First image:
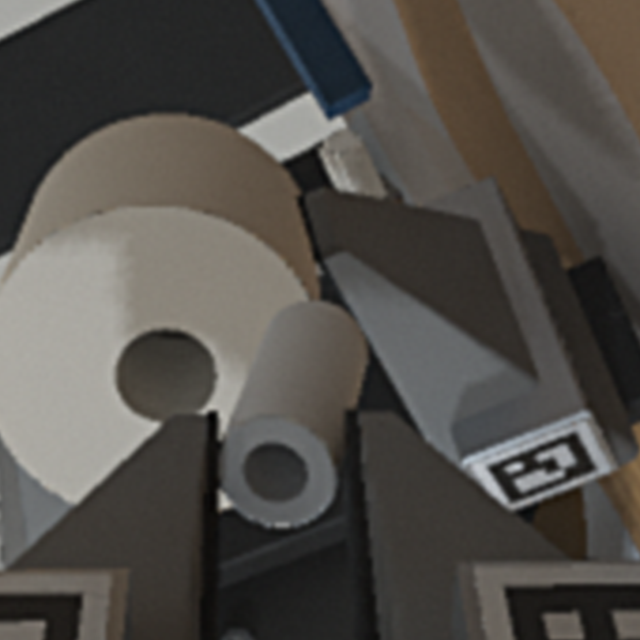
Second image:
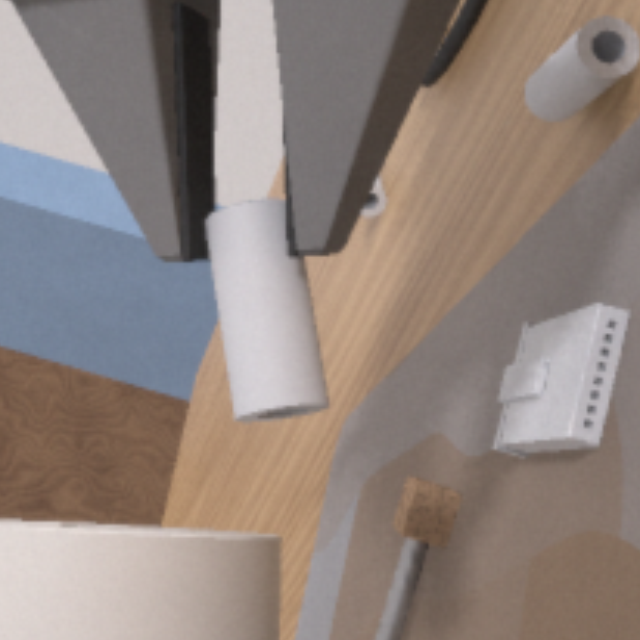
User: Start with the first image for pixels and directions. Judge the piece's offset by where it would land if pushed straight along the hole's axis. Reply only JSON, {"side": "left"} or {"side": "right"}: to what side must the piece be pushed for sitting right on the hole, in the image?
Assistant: {"side": "left"}

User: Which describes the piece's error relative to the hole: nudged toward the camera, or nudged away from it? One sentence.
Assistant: It's nudged toward the camera.

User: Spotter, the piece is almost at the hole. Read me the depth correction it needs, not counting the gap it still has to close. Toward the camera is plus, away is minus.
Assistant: -10 mm

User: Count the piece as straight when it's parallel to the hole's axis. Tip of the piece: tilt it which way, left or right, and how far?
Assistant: 11° to the left

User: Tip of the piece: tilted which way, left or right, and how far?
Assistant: 11° to the right

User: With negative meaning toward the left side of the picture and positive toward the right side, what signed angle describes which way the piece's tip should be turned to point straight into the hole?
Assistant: -11°
